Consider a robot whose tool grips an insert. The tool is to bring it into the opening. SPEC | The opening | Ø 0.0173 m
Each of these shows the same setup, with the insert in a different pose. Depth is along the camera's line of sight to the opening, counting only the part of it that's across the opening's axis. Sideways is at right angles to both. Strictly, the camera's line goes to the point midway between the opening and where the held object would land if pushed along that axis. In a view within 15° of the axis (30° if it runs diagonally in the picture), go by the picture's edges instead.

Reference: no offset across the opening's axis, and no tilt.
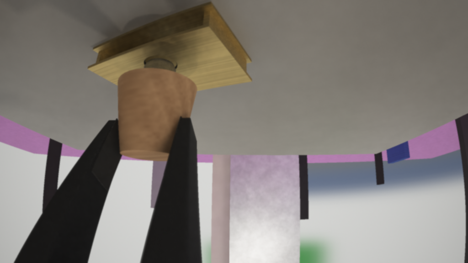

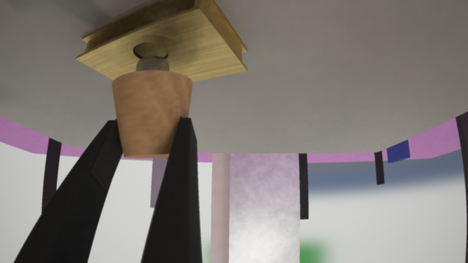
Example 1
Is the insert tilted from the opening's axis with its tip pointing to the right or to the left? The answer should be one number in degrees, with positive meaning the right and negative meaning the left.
-7
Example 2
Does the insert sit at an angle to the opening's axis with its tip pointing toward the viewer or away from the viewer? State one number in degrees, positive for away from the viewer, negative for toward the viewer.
-5
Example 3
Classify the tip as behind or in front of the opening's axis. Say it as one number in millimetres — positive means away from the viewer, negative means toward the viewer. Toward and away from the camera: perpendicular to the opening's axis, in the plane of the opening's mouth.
4.6
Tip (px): (152, 61)
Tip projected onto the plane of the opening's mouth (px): (153, 57)

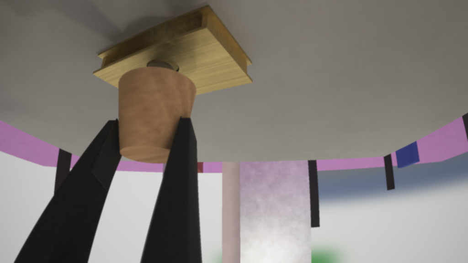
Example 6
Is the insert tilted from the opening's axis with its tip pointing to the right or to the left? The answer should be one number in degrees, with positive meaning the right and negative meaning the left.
0
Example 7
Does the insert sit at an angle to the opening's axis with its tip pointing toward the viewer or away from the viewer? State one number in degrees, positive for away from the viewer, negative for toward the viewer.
4
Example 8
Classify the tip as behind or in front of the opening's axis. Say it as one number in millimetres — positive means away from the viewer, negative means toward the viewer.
-0.9
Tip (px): (159, 69)
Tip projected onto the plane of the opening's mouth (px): (160, 66)

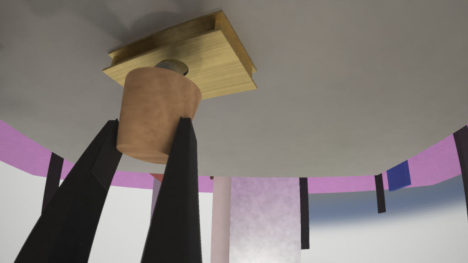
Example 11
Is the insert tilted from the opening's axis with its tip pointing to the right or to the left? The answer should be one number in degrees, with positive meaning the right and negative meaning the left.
6
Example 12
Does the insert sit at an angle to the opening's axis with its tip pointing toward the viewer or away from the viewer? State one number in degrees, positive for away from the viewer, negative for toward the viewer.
-2
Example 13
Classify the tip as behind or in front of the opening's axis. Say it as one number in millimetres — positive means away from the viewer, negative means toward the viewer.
-5.9
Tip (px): (169, 69)
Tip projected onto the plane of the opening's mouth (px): (170, 62)

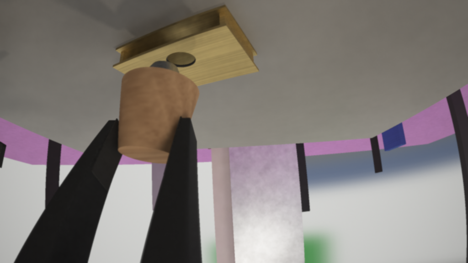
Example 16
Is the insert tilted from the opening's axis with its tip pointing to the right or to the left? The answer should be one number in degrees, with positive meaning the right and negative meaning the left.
8
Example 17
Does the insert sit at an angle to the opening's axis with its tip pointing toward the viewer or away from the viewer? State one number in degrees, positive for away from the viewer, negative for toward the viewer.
4
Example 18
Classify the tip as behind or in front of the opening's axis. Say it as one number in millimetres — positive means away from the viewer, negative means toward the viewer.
-13.2
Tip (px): (164, 68)
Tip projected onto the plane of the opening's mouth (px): (166, 47)

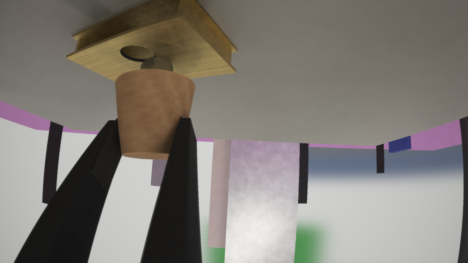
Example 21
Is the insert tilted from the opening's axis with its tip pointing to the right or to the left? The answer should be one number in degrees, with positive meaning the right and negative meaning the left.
-4
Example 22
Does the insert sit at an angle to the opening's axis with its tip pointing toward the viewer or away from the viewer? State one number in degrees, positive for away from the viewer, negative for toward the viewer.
3
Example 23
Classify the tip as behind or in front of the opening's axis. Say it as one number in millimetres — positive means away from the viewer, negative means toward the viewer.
5.4
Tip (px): (157, 63)
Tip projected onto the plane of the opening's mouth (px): (157, 62)

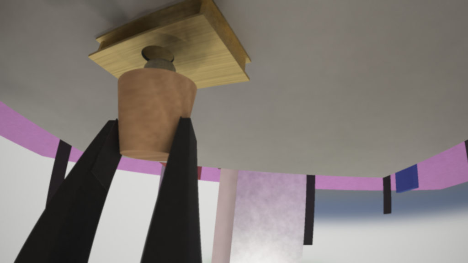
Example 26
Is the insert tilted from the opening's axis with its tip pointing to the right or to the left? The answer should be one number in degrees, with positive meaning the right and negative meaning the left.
-6
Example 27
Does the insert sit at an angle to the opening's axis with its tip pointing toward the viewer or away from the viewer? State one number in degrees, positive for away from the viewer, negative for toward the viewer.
-2
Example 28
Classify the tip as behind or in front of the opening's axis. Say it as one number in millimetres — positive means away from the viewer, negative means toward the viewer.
1.2
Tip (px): (160, 65)
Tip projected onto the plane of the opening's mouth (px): (162, 58)

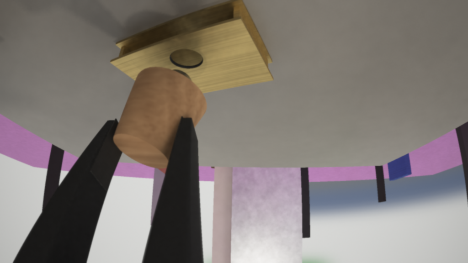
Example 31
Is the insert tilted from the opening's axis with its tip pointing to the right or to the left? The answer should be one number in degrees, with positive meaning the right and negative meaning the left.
17
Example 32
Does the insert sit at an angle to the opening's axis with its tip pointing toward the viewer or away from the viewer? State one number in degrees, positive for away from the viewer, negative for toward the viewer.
10
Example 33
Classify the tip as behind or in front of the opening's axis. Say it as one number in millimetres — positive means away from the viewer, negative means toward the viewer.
9.7
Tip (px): (179, 79)
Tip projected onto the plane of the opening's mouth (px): (181, 68)
